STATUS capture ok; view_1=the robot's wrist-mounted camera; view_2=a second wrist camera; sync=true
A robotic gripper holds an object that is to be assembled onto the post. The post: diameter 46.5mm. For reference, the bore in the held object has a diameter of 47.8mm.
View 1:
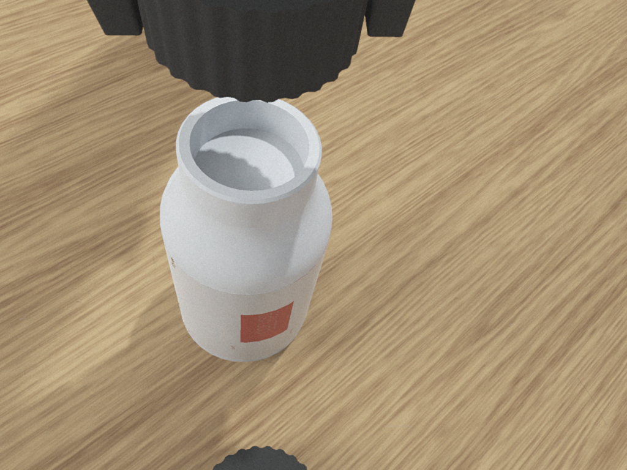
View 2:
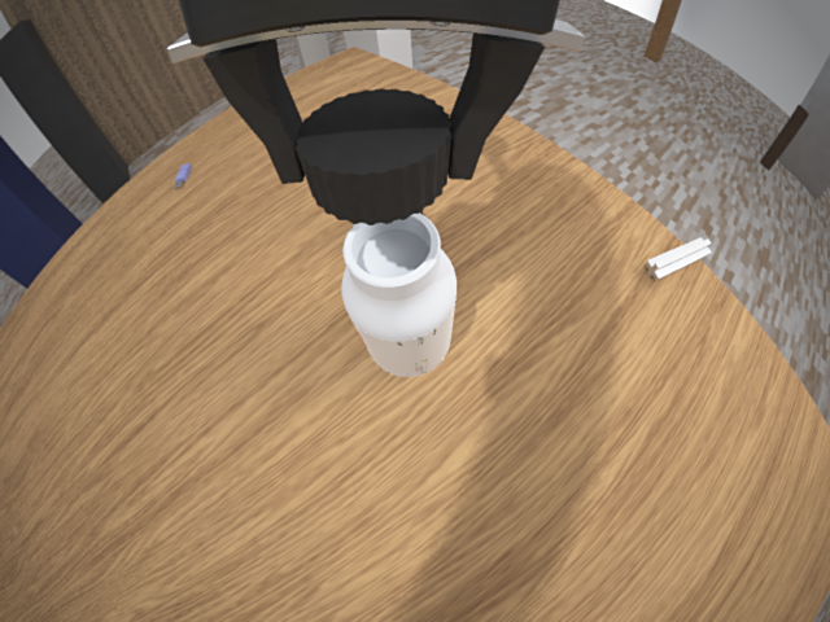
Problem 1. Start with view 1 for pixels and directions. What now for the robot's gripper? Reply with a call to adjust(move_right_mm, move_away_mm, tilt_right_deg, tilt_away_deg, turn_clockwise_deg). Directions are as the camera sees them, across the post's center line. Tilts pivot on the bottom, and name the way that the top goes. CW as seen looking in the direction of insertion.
adjust(0.0, 1.2, 2, 1, 0)
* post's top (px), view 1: (250, 142)
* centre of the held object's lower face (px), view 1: (254, 25)
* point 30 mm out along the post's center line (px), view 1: (252, 67)
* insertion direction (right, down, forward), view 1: [-0.13, 0.52, 0.85]
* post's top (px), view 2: (390, 243)
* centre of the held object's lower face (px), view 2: (378, 172)
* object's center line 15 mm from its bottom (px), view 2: (374, 141)
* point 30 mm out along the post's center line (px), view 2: (382, 200)
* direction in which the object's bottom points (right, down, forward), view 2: [0.02, 0.44, 0.90]
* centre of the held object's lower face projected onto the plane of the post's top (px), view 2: (390, 241)
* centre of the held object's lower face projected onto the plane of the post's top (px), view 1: (250, 145)

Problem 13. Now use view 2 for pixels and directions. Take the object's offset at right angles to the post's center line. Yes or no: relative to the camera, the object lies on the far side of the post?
Yes

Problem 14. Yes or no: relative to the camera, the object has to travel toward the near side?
Yes
